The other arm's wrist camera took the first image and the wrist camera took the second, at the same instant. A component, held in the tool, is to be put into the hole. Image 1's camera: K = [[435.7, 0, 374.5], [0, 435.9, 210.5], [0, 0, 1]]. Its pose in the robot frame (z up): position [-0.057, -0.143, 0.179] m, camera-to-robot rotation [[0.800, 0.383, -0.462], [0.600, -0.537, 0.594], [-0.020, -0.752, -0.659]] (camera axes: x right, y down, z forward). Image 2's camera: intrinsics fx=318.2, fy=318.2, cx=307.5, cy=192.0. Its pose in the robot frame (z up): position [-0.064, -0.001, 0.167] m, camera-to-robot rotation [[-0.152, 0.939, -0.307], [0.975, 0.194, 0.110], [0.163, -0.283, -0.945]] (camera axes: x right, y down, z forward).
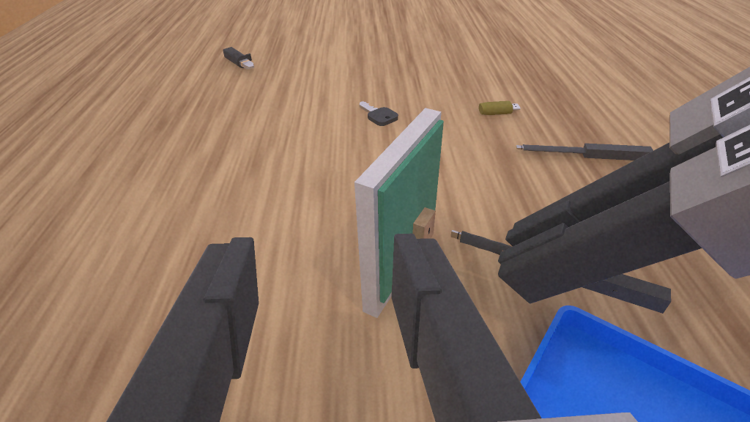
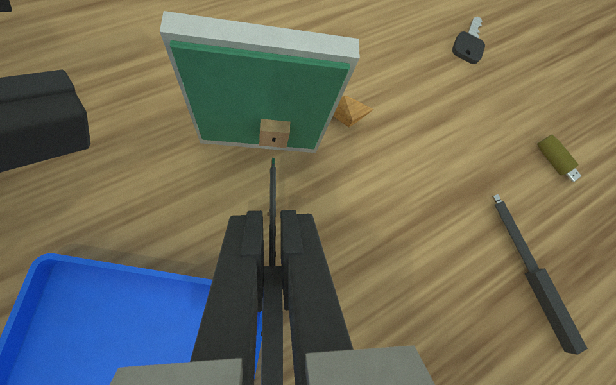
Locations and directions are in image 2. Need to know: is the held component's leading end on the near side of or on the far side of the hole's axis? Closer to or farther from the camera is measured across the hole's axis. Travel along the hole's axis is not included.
near side
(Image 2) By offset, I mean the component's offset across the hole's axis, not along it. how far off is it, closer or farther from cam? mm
closer, 3.4 mm
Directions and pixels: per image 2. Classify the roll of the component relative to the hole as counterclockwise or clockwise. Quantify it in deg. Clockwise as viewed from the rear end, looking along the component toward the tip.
Can't tell exactly from this view: probably between 29 degrees clockwise and 16 degrees counterclockwise. I'd look again from closer, or from another side.
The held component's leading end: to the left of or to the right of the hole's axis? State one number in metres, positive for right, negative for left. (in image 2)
0.0001
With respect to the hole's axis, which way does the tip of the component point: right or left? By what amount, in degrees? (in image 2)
left, 3 degrees
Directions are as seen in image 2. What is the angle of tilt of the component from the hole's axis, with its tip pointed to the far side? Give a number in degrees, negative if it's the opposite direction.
0
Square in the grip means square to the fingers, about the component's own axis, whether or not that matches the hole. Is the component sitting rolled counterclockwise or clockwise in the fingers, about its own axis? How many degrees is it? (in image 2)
Unclear from this view: somewhere between 15 degrees clockwise and 30 degrees counterclockwise. A closer look or another angle would help.
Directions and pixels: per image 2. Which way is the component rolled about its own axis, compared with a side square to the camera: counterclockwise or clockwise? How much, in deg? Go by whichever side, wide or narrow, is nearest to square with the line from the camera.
Can't tell exactly from this view: probably between 28 degrees clockwise and 29 degrees counterclockwise. A closer look or another angle would help.
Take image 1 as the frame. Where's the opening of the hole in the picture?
[429, 230]
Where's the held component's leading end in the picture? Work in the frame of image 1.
[451, 233]
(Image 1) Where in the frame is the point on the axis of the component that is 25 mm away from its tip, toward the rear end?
[503, 249]
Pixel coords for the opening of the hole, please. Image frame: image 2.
[273, 139]
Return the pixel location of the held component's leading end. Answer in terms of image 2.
[273, 159]
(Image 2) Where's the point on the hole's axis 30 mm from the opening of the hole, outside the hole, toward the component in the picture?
[270, 201]
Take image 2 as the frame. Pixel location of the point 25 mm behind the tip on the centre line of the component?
[272, 213]
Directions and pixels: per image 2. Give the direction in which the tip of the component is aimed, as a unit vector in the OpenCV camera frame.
[-0.03, -0.96, 0.28]
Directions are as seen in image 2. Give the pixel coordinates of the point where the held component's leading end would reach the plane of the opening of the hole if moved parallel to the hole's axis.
[274, 136]
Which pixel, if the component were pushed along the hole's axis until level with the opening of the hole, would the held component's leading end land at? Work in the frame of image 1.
[429, 225]
